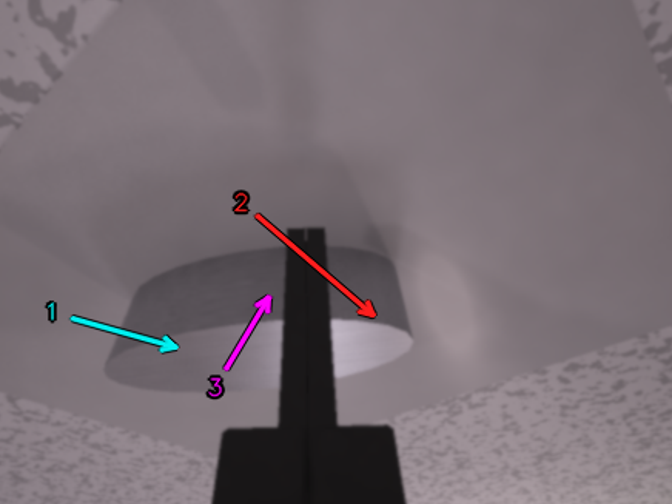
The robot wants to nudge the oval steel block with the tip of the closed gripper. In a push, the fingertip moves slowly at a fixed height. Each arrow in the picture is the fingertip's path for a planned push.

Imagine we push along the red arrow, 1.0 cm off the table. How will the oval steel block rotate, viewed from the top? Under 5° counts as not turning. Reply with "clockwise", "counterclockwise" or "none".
clockwise
